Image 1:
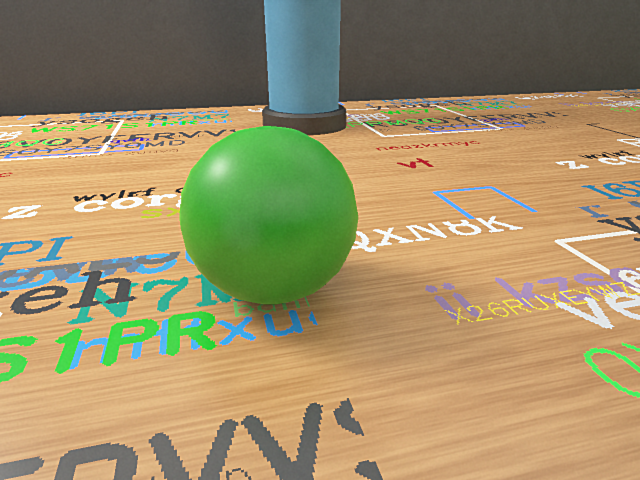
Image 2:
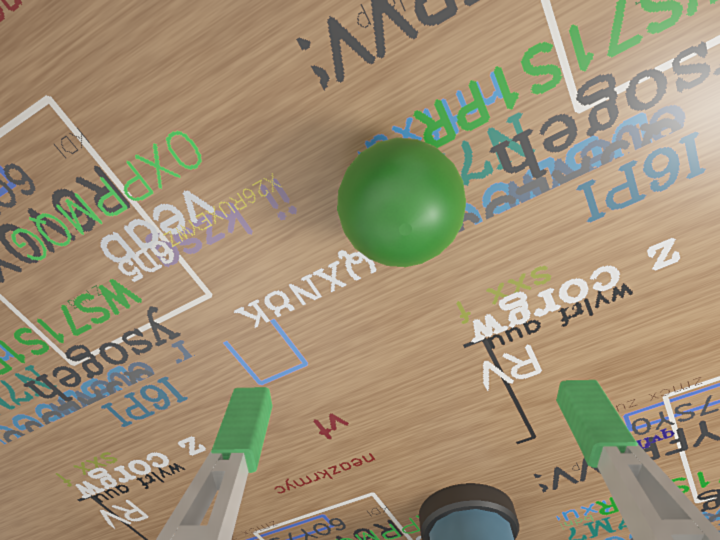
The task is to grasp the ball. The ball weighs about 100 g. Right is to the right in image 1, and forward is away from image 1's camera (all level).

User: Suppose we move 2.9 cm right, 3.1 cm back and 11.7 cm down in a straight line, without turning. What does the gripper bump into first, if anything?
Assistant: The ball
